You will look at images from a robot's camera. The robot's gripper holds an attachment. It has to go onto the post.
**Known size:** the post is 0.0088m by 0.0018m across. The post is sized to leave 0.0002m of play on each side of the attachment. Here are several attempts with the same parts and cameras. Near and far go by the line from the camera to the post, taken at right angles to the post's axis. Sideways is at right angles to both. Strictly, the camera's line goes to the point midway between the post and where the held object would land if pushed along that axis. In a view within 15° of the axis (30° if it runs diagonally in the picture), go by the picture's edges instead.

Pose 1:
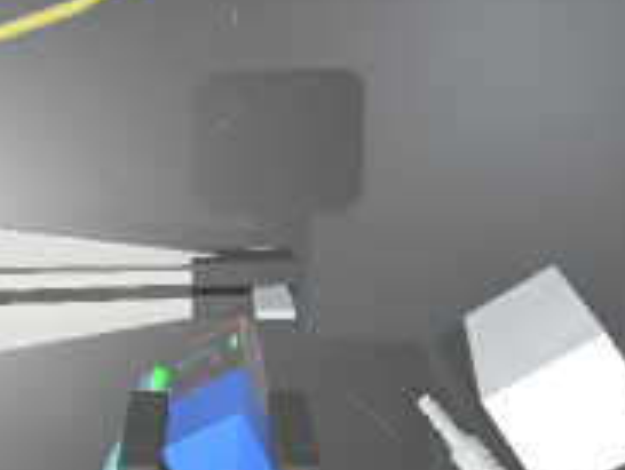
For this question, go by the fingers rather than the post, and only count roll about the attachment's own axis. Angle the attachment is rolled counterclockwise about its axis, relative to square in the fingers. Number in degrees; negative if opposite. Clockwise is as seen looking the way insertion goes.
+27
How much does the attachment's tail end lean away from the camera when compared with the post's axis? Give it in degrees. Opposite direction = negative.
-1
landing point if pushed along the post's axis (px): x=225, y=337
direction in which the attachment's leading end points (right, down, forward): [0.08, -0.18, 0.98]
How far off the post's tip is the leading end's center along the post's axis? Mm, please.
Can't tell exactly from this far: probably 0 to 20 mm. A closer look would settle it.

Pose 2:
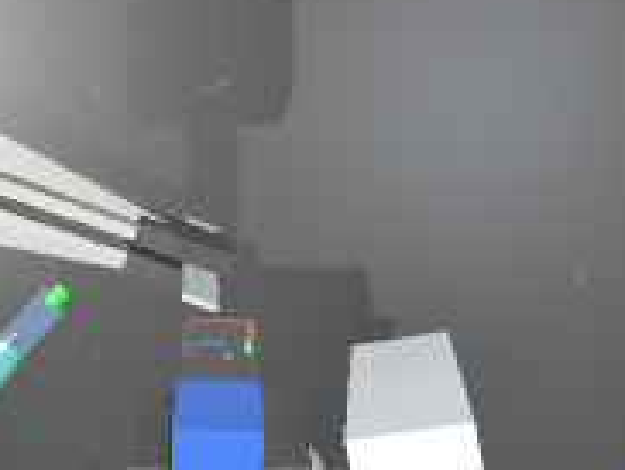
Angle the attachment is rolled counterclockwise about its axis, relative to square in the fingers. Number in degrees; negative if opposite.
0
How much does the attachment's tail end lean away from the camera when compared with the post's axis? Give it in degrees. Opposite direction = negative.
-4
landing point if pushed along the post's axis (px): x=220, y=314
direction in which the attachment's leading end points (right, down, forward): [0.07, -0.21, 0.98]
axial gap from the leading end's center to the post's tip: 14.1 mm

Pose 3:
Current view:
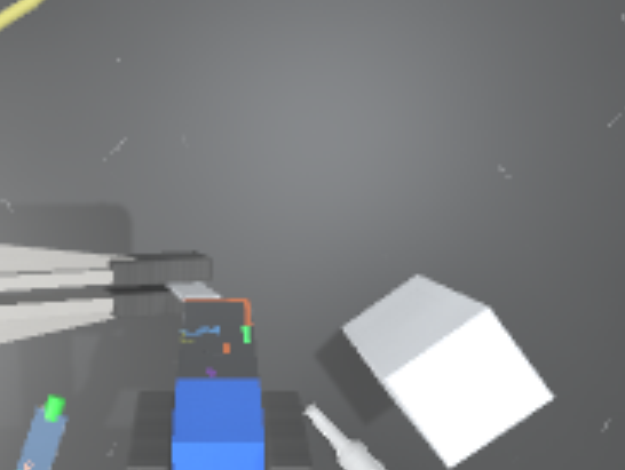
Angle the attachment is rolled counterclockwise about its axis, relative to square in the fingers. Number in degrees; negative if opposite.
0
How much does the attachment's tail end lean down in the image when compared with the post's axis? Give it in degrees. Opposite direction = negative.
+12
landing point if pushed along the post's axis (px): x=202, y=301
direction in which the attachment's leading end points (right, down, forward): [0.05, -0.30, 0.95]
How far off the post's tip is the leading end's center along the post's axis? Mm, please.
Can't tell exactly when looking along the axis: probably 9 to 35 mm. A look from the side would settle it.

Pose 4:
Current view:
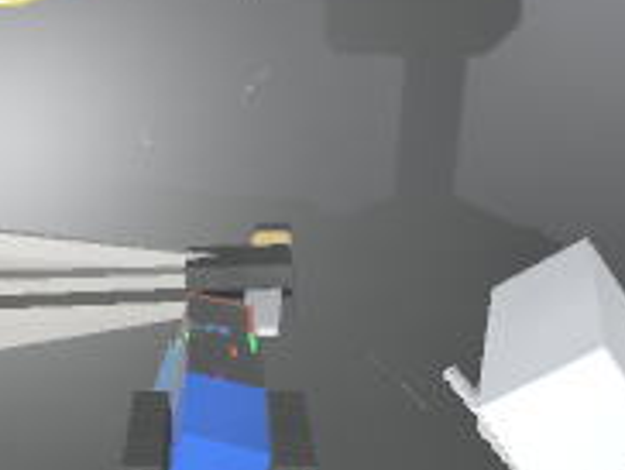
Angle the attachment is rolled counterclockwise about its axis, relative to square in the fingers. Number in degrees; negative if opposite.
-15
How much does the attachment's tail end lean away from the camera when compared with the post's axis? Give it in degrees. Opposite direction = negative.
-2
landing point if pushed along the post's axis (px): x=218, y=308
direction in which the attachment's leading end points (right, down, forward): [0.05, -0.30, 0.95]
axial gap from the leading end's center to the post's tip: 3.3 mm

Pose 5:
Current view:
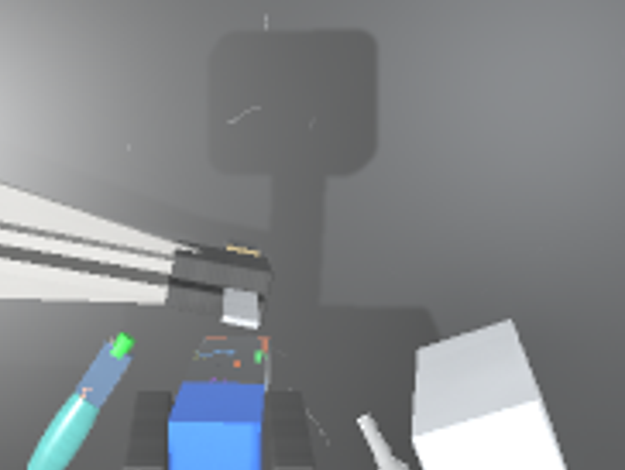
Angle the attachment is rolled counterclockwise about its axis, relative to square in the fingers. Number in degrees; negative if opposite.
0
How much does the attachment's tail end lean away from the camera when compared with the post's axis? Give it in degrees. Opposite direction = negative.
-5
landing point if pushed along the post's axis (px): x=238, y=327
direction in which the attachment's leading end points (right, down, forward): [0.13, -0.14, 0.98]
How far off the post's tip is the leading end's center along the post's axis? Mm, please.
Can't tell exactly from this far: probably 10 to 35 mm. A closer look would settle it.

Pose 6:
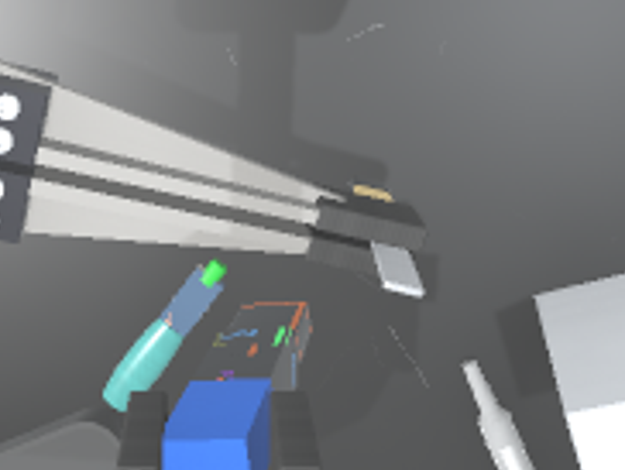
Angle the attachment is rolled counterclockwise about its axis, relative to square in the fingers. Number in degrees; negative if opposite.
+7
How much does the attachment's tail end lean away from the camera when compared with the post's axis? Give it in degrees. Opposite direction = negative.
-5
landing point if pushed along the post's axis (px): x=276, y=312
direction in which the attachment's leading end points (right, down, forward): [0.26, -0.29, 0.92]
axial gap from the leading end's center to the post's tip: 3.2 mm

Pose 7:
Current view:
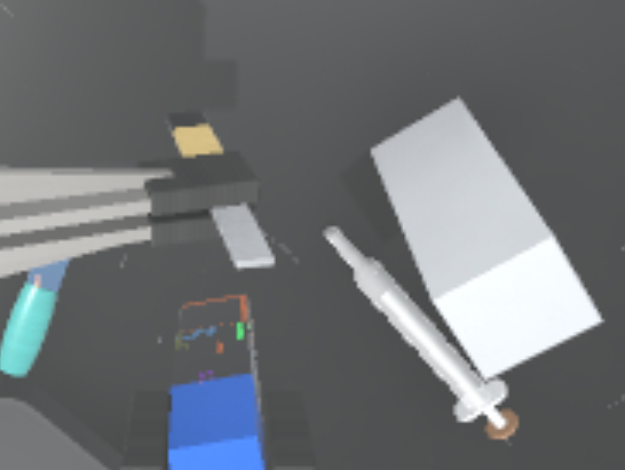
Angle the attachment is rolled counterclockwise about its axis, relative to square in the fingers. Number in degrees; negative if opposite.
+10
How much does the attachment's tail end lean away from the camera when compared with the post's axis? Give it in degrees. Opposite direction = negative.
-17
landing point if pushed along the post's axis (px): x=214, y=308
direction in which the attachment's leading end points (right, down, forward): [0.05, -0.30, 0.95]
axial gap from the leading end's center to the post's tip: 2.2 mm

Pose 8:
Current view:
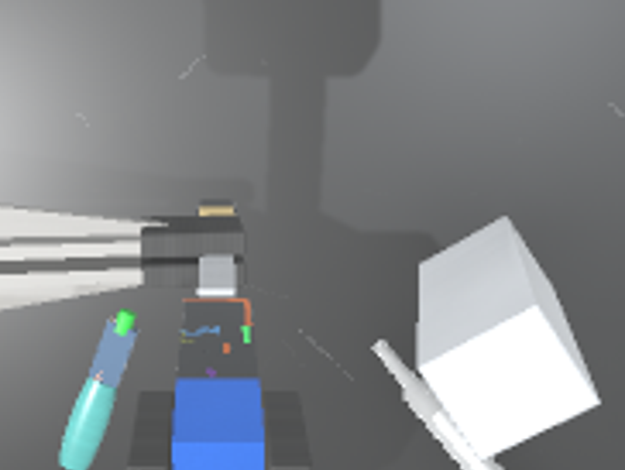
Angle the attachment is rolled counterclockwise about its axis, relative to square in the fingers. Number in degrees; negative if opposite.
0
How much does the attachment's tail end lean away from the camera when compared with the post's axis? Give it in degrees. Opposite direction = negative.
0
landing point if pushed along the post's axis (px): x=217, y=293
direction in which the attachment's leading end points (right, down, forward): [0.05, -0.30, 0.95]
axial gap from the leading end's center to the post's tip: 13.4 mm
